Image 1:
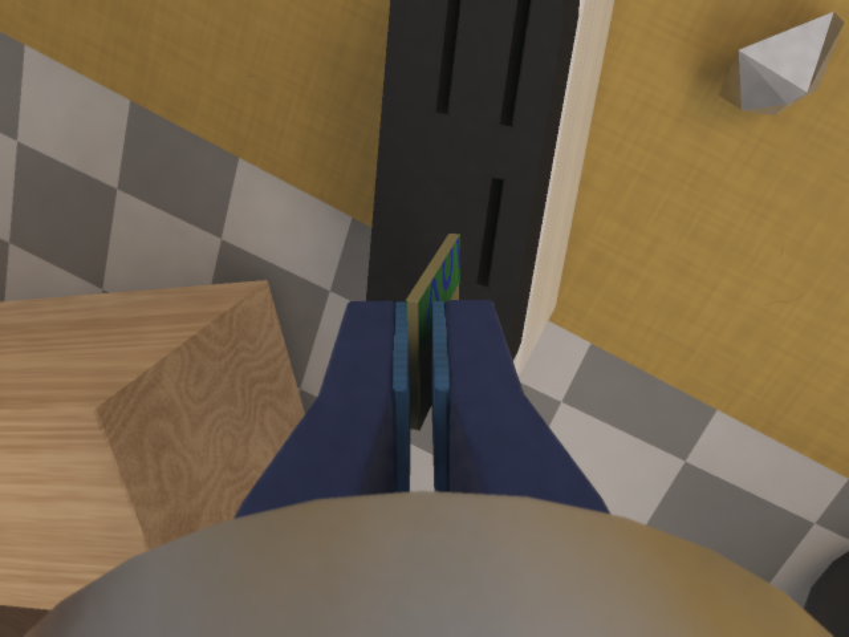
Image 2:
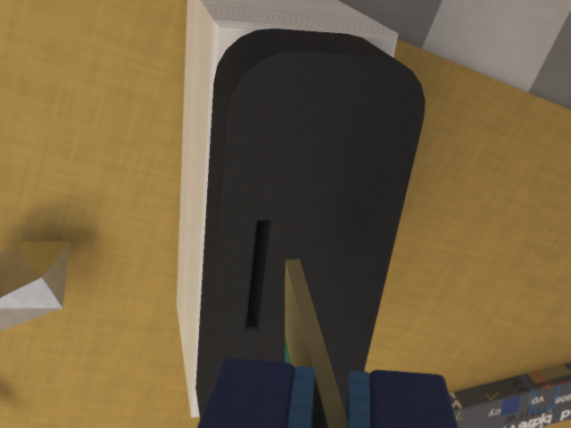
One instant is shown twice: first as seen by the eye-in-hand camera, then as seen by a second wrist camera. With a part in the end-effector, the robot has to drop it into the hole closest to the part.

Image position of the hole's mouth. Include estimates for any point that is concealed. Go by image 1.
[489, 234]
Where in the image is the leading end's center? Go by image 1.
[454, 291]
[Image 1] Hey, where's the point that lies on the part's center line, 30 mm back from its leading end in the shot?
[416, 362]
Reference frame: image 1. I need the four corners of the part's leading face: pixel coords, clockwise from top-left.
[449, 233], [460, 233], [458, 346], [448, 345]
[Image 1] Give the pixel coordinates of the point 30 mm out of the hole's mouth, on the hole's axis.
[445, 286]
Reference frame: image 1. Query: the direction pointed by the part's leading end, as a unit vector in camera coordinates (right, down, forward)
[0.24, -0.42, 0.88]
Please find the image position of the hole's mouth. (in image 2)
[258, 277]
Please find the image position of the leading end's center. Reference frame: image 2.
[291, 323]
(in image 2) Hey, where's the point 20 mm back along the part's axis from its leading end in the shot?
[315, 425]
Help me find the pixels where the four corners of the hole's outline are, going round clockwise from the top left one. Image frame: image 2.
[257, 221], [271, 221], [258, 327], [246, 328]
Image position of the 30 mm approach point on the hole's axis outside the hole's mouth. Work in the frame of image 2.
[298, 395]
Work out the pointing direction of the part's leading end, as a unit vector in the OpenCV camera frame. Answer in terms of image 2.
[-0.14, -0.48, 0.86]
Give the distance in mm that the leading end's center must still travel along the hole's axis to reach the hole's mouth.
20 mm
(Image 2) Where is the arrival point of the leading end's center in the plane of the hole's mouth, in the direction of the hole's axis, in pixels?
[264, 253]
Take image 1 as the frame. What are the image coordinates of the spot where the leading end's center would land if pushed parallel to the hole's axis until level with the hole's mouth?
[482, 256]
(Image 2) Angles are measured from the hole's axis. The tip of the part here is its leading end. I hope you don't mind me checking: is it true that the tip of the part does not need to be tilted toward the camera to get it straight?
No
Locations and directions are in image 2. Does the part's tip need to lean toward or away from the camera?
It needs to lean toward the camera.
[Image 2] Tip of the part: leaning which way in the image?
Right
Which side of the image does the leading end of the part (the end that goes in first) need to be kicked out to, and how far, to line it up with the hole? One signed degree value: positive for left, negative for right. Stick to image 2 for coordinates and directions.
5°
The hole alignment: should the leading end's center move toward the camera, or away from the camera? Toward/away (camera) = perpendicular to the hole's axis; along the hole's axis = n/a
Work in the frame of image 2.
Away
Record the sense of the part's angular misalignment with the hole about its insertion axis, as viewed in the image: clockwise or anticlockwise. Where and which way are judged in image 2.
anticlockwise
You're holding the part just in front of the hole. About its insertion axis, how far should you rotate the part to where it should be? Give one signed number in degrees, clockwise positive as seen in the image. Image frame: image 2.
+6°
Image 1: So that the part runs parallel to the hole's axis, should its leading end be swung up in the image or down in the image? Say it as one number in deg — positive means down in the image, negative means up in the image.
0
